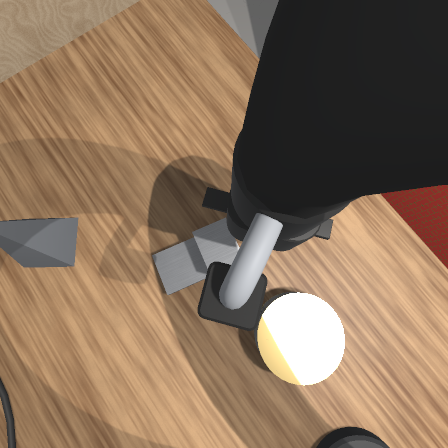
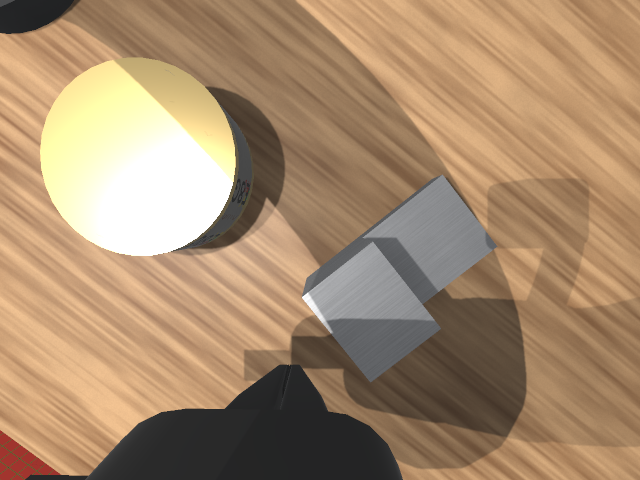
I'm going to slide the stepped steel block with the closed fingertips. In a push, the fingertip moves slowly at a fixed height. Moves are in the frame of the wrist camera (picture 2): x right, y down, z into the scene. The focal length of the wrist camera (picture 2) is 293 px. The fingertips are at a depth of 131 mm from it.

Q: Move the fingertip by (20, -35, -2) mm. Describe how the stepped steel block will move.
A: It slides, and turns clockwise by about 15° (seen from above).

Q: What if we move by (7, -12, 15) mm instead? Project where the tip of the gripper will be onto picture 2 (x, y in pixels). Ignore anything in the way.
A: (306, 334)

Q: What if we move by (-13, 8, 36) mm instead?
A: (272, 357)

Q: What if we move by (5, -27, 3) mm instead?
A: (302, 310)

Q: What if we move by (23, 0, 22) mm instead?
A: (338, 353)

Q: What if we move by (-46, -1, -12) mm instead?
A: (172, 382)

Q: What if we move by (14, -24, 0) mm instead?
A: (321, 317)
